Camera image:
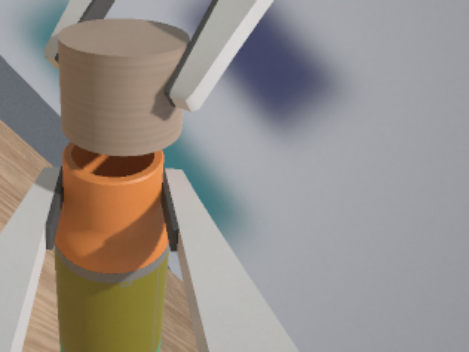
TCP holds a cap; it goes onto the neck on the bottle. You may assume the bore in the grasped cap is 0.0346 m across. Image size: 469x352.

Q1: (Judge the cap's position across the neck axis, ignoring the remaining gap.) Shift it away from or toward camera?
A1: Toward
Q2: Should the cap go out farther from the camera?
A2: No
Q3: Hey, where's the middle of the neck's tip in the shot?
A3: (113, 152)
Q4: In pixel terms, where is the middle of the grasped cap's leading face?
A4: (121, 124)
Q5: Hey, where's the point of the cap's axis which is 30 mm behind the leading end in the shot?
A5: (123, 35)
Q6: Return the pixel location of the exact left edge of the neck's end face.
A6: (64, 151)
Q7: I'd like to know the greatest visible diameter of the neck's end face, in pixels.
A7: 98 px
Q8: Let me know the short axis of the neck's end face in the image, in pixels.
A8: 53 px
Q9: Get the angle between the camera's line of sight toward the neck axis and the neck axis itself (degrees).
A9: 57°
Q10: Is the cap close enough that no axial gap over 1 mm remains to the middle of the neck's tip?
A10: no
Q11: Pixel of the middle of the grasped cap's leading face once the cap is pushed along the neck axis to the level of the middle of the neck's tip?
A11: (120, 148)
